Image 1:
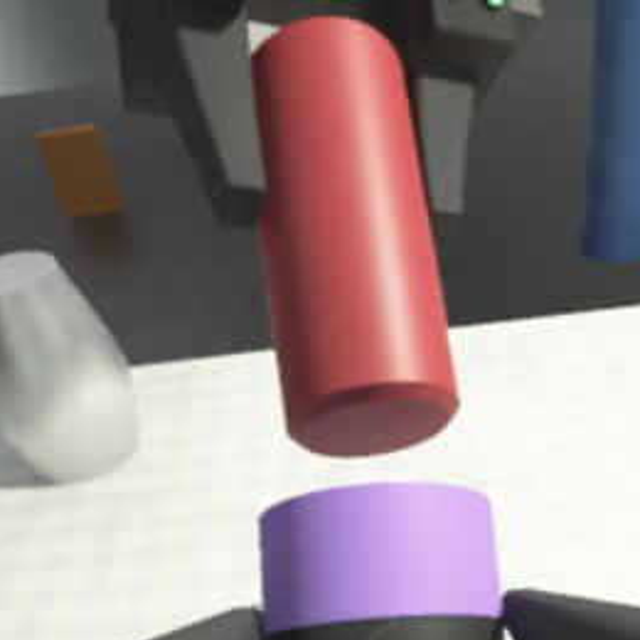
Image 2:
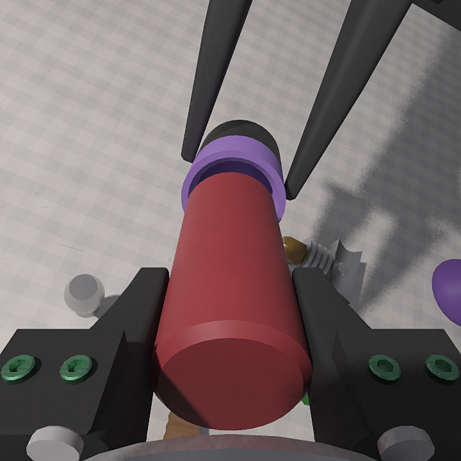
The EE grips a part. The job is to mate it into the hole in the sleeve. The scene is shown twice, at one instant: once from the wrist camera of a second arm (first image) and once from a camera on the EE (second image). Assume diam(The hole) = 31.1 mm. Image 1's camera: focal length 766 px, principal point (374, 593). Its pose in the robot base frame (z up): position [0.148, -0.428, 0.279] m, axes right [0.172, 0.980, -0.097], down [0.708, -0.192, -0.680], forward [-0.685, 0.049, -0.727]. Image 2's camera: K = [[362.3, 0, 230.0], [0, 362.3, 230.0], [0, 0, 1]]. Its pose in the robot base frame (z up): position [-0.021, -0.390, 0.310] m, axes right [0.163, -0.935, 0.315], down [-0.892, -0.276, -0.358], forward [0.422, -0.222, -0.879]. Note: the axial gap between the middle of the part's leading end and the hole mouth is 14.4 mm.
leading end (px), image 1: (375, 431)
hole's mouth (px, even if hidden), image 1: (375, 516)
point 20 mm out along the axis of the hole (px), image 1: (366, 407)
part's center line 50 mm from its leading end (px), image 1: (334, 172)
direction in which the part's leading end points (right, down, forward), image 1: [0.15, 0.98, -0.15]
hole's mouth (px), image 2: (233, 201)
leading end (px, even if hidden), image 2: (230, 211)
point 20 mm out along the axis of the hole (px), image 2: (229, 226)
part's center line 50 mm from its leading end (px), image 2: (230, 314)
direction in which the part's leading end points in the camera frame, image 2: [0.00, -0.51, 0.86]
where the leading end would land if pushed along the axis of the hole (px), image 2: (233, 194)
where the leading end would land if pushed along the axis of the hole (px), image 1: (381, 512)
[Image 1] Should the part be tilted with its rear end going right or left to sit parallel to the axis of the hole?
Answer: right
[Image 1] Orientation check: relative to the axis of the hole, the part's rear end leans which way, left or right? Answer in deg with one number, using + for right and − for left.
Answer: -4
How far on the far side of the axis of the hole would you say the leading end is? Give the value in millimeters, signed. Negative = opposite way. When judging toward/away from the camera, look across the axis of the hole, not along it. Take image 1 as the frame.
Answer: -2.8
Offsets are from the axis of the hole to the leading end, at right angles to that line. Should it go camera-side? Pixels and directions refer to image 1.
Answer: No.
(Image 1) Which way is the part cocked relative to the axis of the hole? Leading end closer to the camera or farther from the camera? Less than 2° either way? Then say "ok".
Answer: ok
